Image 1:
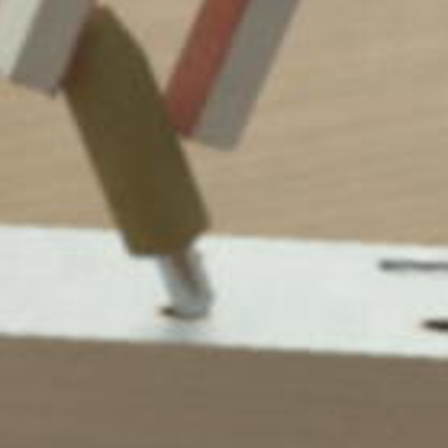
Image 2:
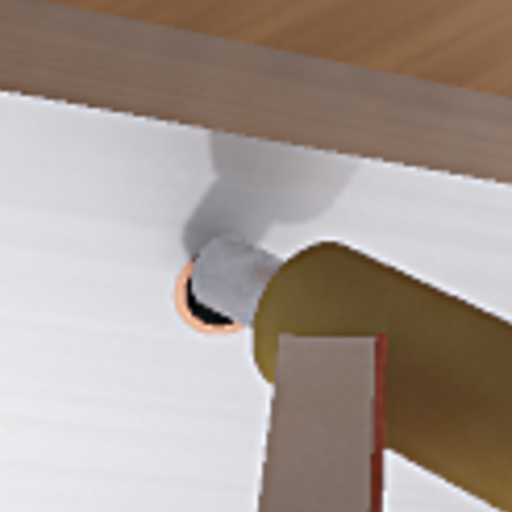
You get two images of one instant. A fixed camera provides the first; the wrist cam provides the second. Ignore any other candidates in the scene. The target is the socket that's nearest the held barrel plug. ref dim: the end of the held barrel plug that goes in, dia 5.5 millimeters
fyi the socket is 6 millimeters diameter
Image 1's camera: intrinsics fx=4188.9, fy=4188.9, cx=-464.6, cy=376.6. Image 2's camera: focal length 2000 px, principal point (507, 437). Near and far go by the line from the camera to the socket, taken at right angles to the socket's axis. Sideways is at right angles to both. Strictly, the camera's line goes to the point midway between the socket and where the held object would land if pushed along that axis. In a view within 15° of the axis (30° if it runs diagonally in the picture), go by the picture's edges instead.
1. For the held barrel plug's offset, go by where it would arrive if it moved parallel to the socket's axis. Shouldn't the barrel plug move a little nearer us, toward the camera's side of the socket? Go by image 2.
No
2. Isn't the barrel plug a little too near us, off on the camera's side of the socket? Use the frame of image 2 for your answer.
Yes
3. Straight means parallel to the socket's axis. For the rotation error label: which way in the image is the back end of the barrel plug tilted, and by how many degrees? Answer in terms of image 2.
Right, 24°
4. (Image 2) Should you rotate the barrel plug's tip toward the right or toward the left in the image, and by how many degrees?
Toward the right, 24°
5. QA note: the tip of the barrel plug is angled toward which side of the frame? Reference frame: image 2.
Left
